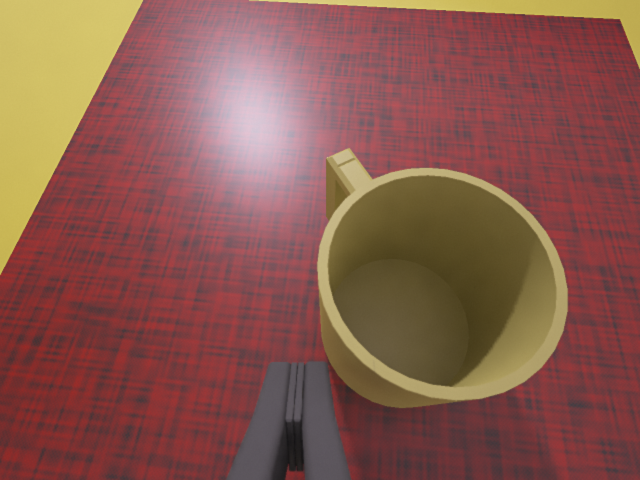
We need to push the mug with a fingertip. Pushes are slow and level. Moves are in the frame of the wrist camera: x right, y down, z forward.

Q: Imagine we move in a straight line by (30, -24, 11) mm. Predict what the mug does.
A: It slides along with almost no turn.

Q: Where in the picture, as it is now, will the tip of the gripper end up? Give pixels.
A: (375, 315)

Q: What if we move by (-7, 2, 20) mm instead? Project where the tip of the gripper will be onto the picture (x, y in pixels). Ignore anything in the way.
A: (284, 371)

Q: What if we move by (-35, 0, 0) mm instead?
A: (206, 386)

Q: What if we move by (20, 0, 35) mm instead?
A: (345, 356)

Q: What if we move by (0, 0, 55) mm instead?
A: (304, 344)

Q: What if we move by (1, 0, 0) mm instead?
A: (302, 386)

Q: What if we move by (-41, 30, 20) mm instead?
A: (206, 437)

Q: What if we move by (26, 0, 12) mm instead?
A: (365, 374)

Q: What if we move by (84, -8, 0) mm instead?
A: (523, 363)
